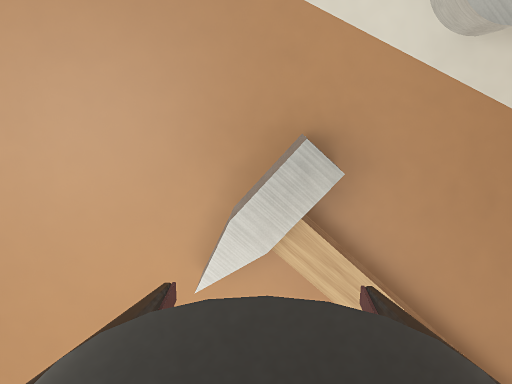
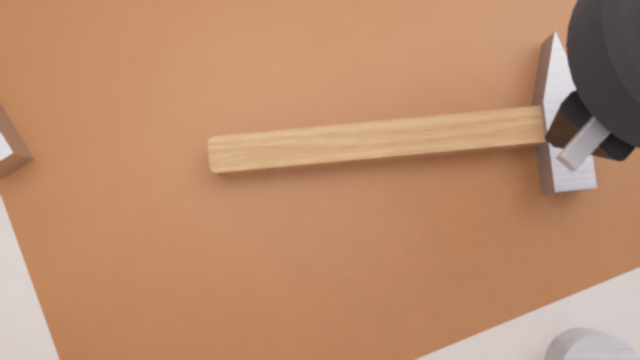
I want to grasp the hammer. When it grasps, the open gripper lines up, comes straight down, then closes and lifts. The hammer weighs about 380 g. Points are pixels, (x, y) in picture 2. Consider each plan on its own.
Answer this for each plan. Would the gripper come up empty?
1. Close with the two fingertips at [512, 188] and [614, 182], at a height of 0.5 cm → No.
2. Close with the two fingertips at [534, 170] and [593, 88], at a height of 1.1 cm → Yes.
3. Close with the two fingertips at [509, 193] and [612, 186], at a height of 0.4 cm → No.
